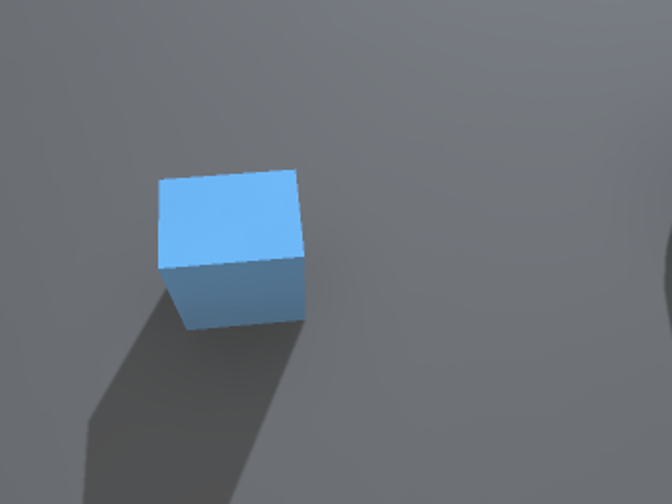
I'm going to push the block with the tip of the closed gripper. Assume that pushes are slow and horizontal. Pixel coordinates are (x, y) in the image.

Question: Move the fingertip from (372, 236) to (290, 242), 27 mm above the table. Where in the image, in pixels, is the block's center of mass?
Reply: (237, 254)

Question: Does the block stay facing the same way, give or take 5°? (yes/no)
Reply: yes
